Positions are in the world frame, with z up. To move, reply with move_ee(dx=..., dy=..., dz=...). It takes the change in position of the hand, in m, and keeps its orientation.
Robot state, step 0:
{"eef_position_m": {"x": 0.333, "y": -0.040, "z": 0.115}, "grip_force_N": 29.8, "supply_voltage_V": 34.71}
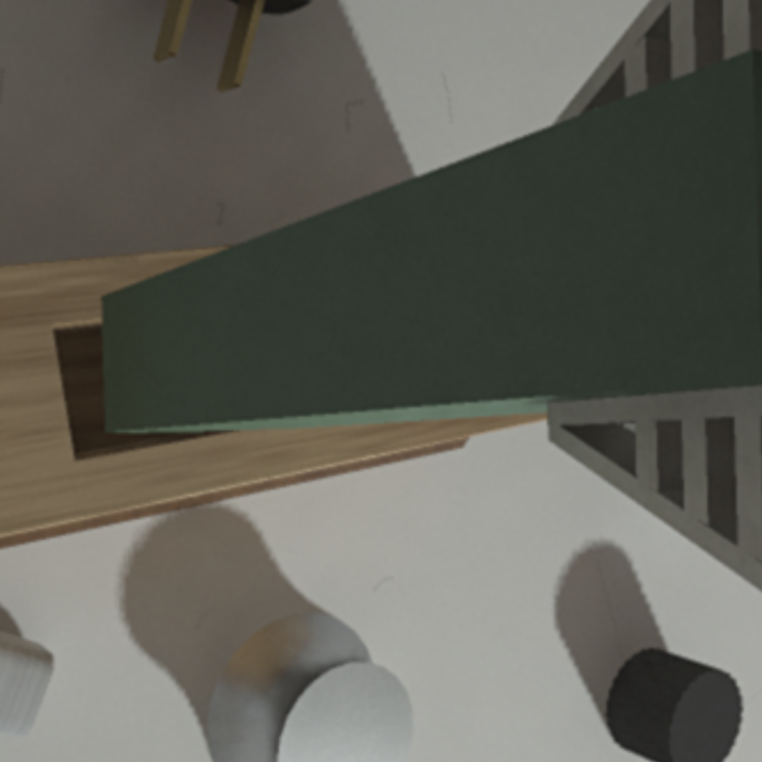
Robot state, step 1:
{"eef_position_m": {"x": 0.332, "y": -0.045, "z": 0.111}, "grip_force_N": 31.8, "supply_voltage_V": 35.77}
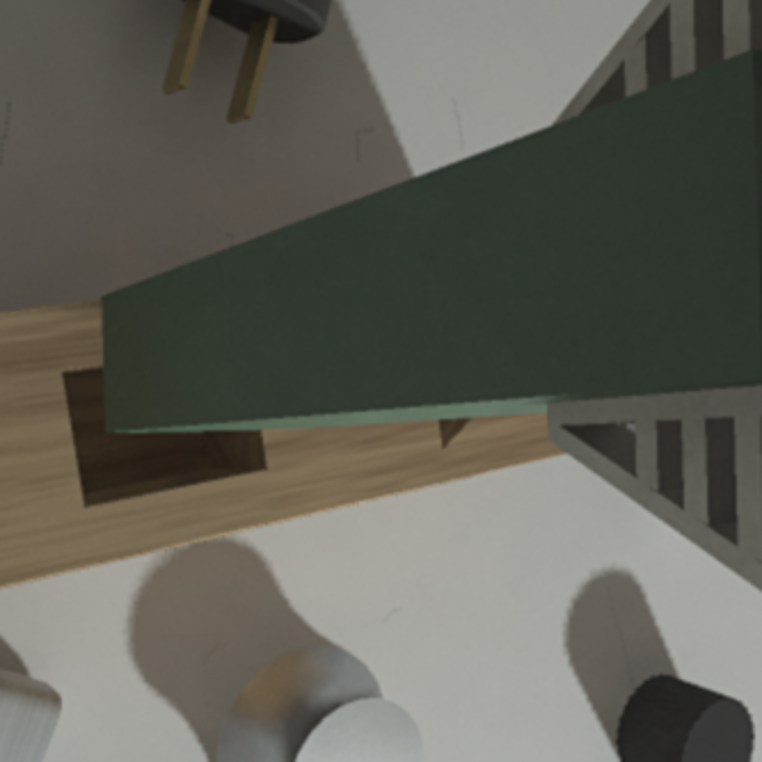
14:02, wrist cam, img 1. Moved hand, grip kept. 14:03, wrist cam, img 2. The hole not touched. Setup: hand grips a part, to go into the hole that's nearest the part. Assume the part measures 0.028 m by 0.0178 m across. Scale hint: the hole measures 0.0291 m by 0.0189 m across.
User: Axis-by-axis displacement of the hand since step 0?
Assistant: {"x": -0.001, "y": -0.005, "z": -0.004}
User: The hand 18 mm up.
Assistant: move_ee(dx=0.000, dy=0.000, dz=0.018)
